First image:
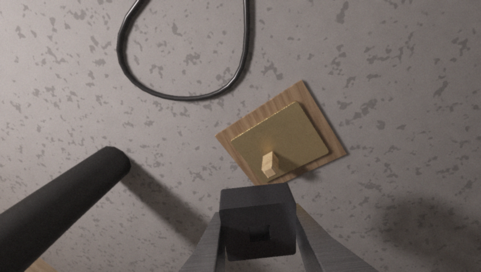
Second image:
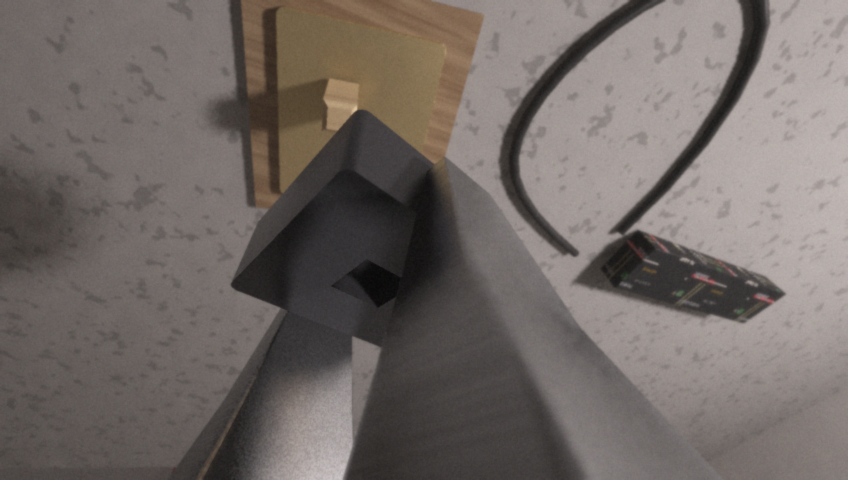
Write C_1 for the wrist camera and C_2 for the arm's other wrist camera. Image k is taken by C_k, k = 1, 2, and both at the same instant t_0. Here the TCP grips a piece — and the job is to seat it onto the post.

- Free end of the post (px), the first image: (270, 172)
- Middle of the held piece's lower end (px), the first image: (256, 211)
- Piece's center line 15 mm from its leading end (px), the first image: (259, 228)
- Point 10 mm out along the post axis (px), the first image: (269, 178)
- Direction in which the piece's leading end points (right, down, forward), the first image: [-0.04, -0.40, 0.92]
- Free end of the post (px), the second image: (338, 119)
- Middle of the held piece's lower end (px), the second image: (380, 224)
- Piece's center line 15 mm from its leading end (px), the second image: (374, 270)
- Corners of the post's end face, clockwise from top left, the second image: (327, 106), (351, 110), (349, 132), (326, 128)
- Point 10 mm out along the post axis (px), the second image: (337, 129)
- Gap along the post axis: 66.6 mm
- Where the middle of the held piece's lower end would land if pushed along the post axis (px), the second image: (376, 126)
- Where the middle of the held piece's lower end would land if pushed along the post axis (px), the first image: (262, 162)

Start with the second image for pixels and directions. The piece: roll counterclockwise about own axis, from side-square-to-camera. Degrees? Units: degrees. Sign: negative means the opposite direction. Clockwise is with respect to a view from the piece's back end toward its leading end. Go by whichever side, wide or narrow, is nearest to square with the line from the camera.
-34

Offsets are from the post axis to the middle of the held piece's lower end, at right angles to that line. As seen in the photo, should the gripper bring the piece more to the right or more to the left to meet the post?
It should bring it more to the left.

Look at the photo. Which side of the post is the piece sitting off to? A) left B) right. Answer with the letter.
B

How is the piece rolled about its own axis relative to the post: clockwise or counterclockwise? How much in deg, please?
Clockwise, 30°

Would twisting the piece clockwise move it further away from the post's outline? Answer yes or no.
Yes

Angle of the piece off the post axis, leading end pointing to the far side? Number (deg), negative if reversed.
-10

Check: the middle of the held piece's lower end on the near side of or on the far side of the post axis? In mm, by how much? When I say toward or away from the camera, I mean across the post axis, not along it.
Far side, 0.7 mm

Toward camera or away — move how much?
0.7 mm toward the camera.

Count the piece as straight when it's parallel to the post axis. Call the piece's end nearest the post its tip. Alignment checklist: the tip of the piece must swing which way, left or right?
left

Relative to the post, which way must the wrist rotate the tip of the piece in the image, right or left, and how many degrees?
Left, 5 degrees

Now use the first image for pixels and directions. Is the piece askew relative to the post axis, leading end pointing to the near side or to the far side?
Far side

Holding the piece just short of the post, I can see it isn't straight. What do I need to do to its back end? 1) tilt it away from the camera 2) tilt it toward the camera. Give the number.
1
